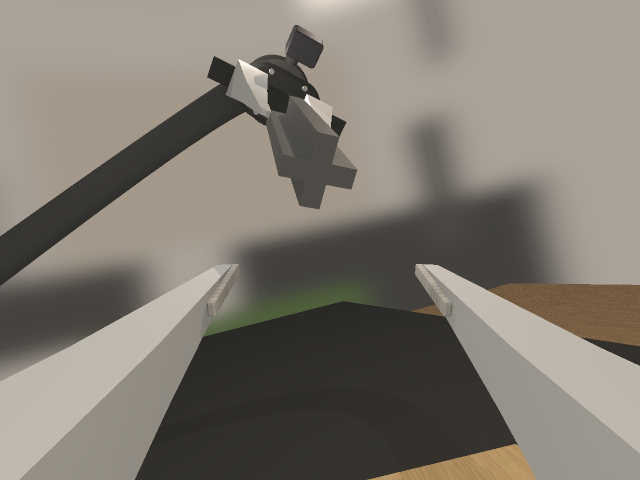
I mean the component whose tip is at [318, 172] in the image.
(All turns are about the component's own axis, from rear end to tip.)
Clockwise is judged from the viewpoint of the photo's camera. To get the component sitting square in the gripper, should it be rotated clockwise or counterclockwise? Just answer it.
Clockwise

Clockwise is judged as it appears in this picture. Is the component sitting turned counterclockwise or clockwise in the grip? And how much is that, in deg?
12° counterclockwise

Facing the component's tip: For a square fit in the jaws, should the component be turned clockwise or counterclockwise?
Clockwise

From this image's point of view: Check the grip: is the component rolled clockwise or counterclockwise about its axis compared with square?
Counterclockwise
